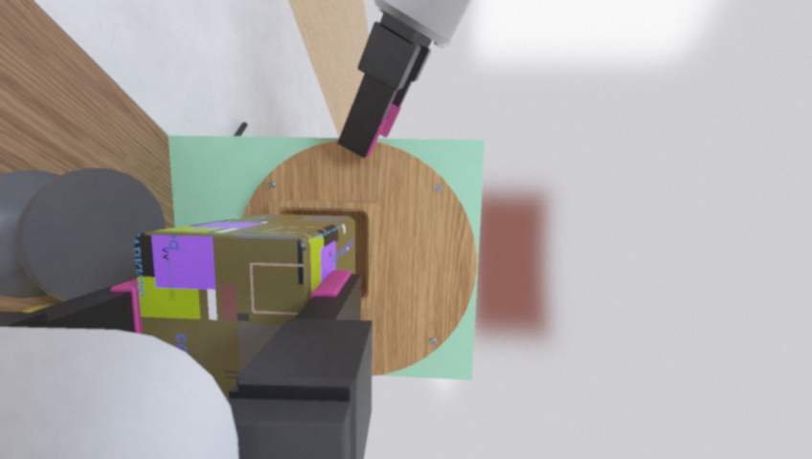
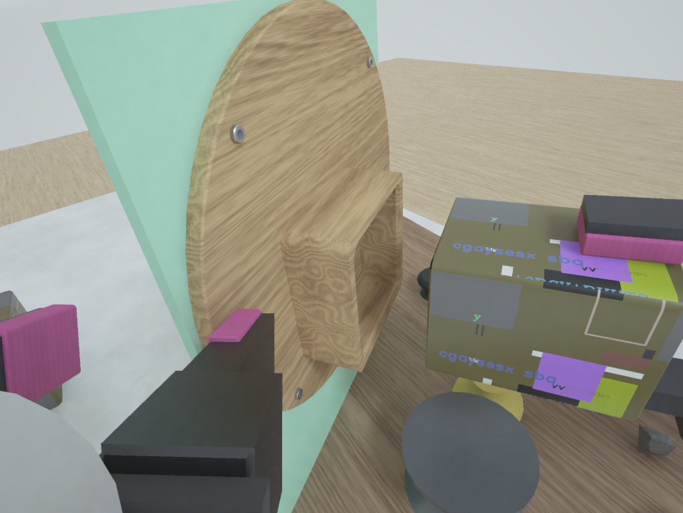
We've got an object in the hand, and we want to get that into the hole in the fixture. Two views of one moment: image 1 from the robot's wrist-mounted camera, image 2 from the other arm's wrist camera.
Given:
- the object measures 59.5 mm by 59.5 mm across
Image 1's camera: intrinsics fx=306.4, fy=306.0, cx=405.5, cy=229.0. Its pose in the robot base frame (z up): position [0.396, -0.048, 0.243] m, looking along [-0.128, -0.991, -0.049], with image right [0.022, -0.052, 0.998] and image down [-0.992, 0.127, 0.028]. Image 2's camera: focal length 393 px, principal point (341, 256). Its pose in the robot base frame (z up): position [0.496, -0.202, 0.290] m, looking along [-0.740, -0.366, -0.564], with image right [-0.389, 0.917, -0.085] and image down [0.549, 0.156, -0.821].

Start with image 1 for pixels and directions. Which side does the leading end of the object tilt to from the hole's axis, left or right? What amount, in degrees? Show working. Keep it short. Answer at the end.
Leading end at (306, 264)
50 mm back along its center line: (264, 292)
If it were straight, that would be at (263, 291)
The difference has a component of 0.6 px right
At about 2.23 px/mm, that's 0.6 / 2.23 = 0.3 mm
Its back end leans asin(0.3 / 50) = 0° that way
=> 0 deg
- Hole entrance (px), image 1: (321, 255)
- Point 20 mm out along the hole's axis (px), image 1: (311, 261)
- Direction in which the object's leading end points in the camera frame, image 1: [0.05, -0.13, 0.99]
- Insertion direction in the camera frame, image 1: [0.05, -0.13, 0.99]
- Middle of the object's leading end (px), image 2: (441, 280)
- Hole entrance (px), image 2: (382, 269)
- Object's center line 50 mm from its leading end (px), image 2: (563, 301)
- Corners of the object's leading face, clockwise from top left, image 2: (456, 195), (448, 290), (425, 370), (429, 265)
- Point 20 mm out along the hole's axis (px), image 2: (422, 276)
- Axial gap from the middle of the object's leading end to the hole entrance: 28.7 mm
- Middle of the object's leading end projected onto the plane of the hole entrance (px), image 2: (381, 269)
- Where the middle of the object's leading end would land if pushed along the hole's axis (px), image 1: (321, 254)
